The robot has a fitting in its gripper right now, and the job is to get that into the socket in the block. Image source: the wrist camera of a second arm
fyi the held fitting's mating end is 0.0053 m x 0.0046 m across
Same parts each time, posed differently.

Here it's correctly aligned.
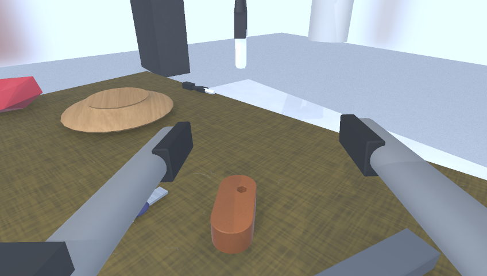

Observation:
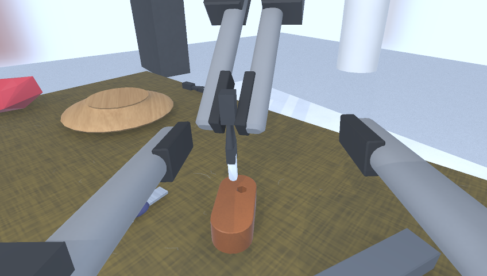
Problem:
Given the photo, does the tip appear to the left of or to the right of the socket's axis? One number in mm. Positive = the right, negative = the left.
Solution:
-5

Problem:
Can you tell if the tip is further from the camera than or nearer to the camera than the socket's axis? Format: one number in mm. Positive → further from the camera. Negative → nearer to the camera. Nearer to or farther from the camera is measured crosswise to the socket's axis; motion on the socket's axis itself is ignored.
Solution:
+2

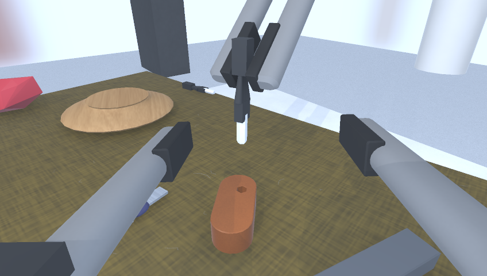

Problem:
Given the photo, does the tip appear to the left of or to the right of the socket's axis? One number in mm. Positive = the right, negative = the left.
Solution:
0

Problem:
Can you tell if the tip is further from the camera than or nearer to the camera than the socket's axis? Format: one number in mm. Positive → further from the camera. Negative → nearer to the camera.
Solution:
+1

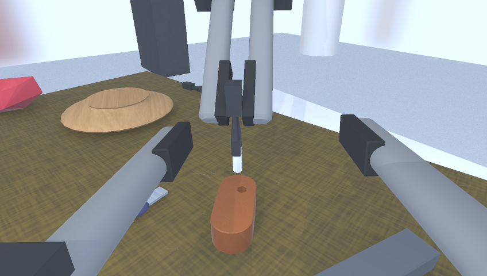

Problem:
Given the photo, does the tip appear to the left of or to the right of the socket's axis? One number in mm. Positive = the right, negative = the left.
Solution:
-2

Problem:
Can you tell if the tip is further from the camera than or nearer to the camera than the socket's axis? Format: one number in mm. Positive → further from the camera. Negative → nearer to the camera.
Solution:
+2

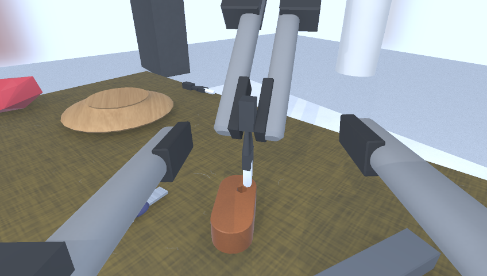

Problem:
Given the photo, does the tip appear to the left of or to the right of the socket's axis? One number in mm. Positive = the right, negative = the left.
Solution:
+3

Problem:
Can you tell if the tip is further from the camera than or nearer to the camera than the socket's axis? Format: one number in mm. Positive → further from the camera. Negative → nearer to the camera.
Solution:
0

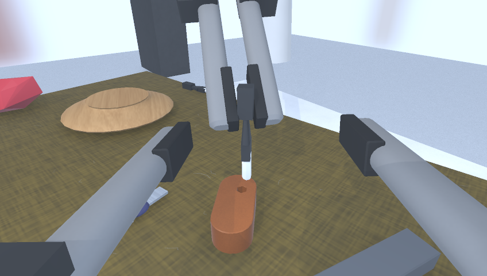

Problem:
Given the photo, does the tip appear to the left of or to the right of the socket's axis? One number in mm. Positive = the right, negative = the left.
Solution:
+3

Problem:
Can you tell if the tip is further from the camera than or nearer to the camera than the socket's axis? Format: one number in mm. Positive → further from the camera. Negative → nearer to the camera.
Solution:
-2

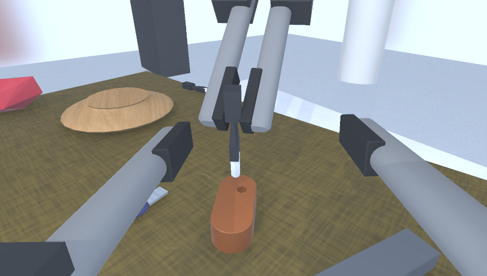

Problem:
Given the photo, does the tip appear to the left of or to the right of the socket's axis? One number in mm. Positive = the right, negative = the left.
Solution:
-3

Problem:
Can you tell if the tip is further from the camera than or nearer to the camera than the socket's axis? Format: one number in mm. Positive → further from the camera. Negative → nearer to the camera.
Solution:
0

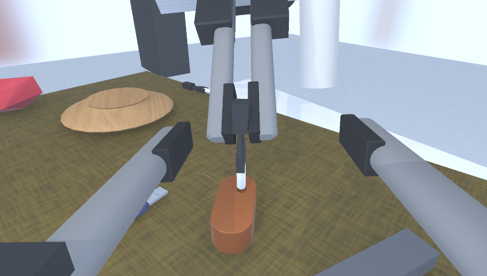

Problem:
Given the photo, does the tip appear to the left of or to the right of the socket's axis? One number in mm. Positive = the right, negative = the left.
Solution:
0

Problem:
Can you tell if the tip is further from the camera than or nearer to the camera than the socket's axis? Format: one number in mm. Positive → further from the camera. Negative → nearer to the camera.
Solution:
0
